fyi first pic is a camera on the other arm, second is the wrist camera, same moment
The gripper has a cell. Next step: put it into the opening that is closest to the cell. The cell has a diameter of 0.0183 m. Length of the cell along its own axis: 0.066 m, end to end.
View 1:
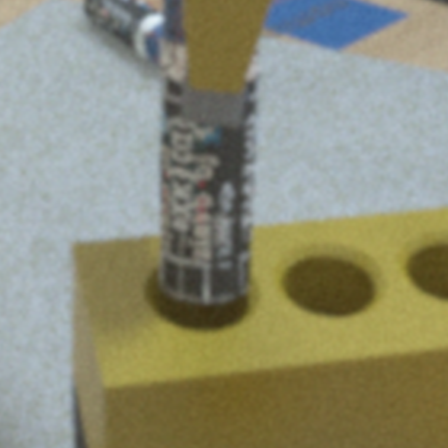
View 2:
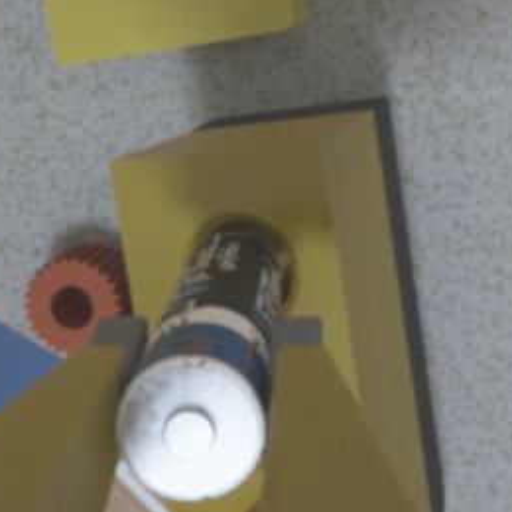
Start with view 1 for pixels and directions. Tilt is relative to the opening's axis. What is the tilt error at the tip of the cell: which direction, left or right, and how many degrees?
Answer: Right, 3°
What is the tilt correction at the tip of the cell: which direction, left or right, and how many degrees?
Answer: Left, 3°
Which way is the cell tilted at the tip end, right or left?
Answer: Right
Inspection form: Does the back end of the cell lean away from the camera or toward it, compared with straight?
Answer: The back end leans 17° away from the camera.
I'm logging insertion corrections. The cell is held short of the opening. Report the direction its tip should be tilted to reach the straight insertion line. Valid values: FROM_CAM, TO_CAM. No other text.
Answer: FROM_CAM
